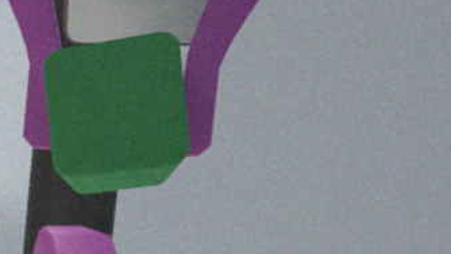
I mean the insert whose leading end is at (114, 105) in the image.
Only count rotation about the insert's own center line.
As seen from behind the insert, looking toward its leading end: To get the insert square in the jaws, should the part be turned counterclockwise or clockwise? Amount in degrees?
counterclockwise, 11.0 degrees
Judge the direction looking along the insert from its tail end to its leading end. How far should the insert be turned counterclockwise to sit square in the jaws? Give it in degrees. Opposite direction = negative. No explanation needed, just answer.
11.0
